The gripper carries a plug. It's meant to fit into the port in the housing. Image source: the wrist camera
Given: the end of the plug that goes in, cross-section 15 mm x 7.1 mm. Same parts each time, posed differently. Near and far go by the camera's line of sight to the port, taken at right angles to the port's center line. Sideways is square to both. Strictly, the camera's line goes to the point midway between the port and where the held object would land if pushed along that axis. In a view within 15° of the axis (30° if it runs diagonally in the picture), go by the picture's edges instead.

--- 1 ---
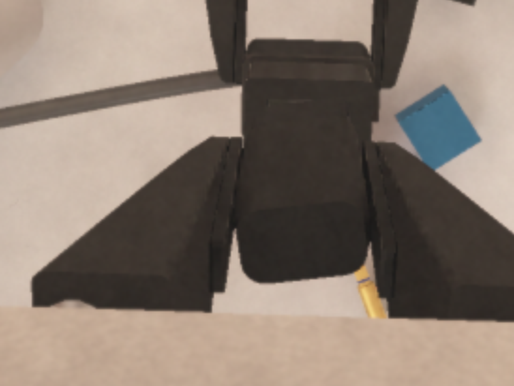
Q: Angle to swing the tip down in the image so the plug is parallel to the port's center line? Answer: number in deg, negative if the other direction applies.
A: 4
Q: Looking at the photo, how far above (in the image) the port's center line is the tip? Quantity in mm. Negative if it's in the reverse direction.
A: 3
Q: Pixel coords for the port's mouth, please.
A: (308, 120)
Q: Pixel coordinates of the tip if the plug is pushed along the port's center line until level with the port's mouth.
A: (302, 105)

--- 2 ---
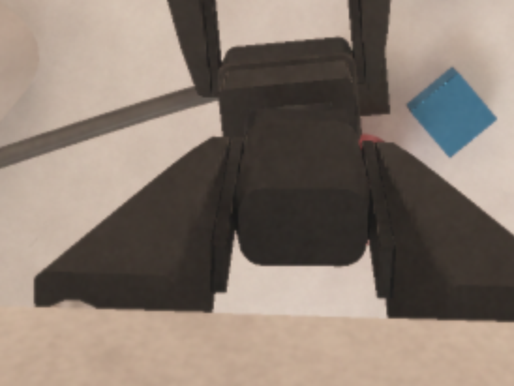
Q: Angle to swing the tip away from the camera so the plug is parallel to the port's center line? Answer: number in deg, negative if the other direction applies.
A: 0
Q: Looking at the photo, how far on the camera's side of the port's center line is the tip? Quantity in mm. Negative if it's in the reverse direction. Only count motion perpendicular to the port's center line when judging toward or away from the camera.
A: 0
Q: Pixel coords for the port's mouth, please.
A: (289, 126)
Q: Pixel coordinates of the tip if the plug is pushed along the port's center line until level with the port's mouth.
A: (301, 125)

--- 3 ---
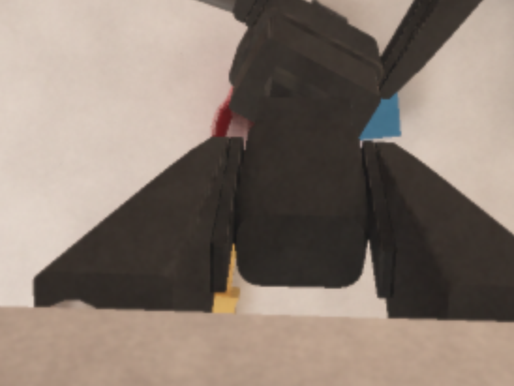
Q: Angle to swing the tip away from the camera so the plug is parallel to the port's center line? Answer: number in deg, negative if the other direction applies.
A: 1
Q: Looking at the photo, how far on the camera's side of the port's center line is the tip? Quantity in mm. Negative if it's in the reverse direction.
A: 0
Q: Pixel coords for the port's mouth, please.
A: (304, 103)
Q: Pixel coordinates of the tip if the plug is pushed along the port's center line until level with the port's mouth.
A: (304, 103)

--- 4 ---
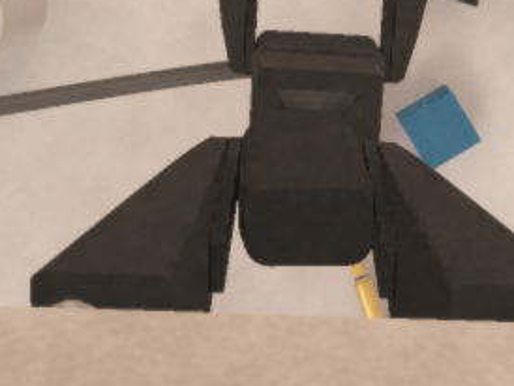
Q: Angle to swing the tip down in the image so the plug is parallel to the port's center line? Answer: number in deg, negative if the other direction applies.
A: 0
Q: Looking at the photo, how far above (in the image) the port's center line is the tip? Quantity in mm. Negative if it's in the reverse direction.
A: 0
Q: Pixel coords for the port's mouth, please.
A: (318, 111)
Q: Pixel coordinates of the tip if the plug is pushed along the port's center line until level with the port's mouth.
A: (294, 110)

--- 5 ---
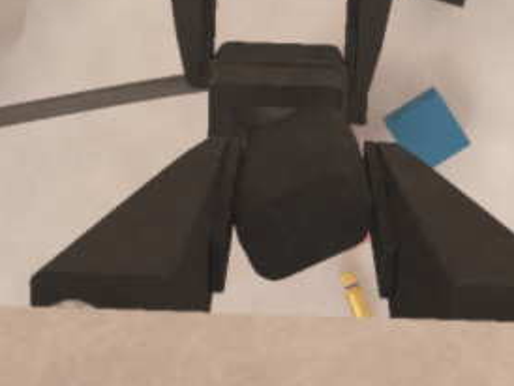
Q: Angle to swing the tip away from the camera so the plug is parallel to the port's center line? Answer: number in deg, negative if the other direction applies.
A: 0
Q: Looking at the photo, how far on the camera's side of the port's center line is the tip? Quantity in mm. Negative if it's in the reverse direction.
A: 1
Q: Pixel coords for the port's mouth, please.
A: (274, 127)
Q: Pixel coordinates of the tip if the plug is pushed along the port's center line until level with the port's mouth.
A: (301, 123)

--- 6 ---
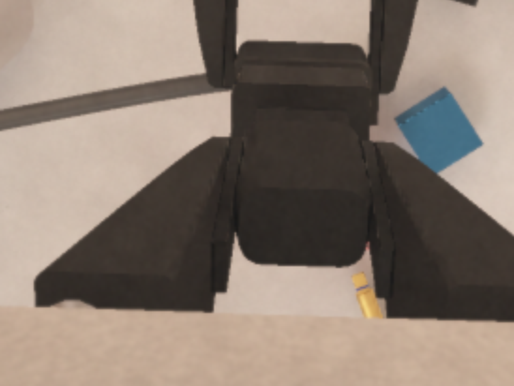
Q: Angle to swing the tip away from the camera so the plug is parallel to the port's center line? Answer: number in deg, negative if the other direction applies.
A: 0
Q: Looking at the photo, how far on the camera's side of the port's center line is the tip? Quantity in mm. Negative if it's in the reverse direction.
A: 0
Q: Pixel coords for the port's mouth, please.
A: (301, 128)
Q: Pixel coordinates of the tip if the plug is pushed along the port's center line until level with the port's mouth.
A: (301, 128)

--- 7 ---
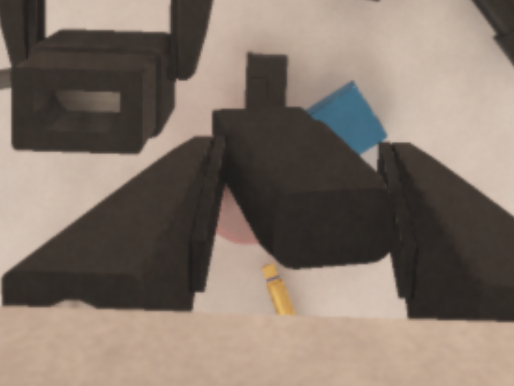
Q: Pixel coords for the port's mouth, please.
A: (76, 111)
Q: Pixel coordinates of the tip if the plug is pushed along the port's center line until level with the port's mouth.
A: (258, 116)

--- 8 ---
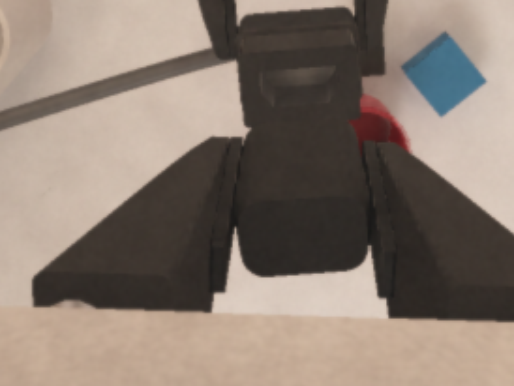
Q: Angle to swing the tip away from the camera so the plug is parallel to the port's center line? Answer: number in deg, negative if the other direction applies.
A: 0
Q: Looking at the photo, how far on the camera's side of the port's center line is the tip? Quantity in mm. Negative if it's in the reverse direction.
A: 0
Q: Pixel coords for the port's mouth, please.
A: (299, 86)
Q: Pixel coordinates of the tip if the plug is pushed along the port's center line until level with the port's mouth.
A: (299, 86)
